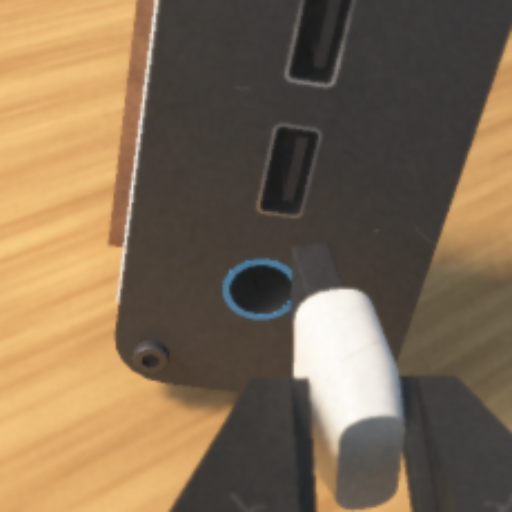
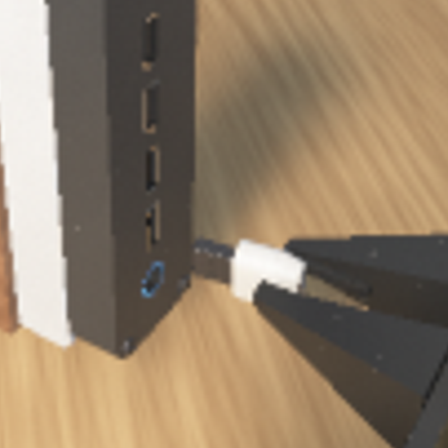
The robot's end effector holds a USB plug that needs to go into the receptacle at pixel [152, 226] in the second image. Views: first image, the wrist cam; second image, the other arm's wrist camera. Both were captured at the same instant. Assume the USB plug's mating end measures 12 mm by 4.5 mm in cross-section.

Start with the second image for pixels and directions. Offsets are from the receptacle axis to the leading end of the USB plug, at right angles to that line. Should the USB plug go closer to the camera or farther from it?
Closer
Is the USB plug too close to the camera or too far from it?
Too far
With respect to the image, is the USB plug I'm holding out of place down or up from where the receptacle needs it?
down
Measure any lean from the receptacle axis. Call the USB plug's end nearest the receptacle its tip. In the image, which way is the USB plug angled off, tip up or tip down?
Tip down
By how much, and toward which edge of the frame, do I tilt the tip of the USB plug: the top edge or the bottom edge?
7° toward the top edge
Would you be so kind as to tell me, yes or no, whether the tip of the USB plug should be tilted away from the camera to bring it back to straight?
Yes
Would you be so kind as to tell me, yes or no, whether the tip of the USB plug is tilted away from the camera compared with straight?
No
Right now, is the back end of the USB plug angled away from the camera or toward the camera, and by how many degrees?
Away from the camera, 7 degrees
